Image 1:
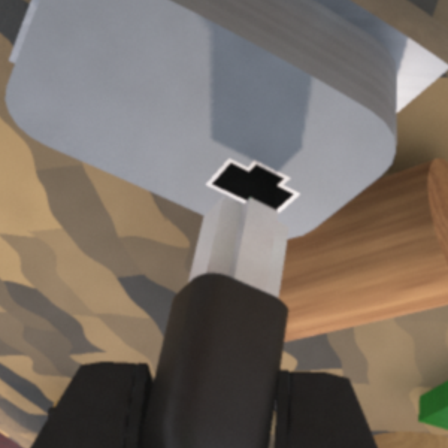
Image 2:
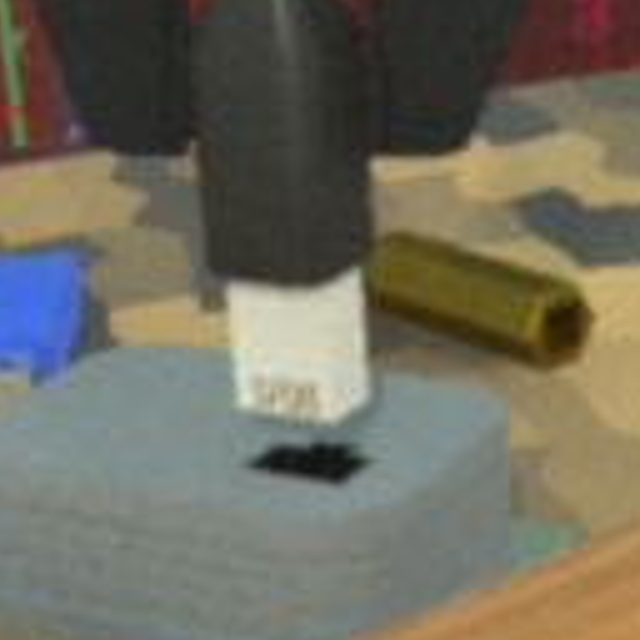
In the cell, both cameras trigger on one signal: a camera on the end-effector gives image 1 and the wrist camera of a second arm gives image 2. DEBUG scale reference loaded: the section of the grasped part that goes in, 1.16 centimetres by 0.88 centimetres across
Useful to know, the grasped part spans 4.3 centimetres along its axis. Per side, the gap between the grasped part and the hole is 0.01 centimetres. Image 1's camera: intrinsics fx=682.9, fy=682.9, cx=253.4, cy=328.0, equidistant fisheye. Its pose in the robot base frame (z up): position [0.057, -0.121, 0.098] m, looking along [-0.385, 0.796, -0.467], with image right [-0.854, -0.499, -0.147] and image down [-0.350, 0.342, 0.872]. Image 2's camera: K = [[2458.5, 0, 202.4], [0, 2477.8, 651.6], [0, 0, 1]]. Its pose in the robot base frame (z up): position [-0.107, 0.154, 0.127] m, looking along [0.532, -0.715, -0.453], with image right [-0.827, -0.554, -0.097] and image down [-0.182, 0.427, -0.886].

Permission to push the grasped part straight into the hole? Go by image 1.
Yes. It's lined up and straight, so guide it straight in.
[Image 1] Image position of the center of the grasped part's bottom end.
[246, 220]
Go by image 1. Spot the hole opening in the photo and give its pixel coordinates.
[252, 188]
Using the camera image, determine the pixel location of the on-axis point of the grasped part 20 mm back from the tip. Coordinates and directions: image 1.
[224, 333]
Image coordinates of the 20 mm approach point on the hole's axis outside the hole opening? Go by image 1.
[232, 294]
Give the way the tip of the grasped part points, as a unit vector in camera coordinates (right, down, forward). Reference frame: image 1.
[0.15, -0.87, 0.47]
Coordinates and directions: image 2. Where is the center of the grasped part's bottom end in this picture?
[303, 405]
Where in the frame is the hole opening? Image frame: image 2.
[308, 463]
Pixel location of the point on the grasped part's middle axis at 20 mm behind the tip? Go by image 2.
[287, 214]
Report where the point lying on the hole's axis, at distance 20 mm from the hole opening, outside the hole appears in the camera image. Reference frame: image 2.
[293, 278]
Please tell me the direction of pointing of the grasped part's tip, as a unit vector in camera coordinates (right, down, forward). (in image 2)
[0.10, 0.89, 0.45]
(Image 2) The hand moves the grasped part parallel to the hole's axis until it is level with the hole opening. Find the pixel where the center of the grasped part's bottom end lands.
[308, 463]
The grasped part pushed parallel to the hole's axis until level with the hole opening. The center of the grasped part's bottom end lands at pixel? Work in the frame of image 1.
[252, 188]
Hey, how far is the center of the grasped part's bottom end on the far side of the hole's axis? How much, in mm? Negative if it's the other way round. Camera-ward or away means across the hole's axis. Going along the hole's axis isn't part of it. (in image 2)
0.0
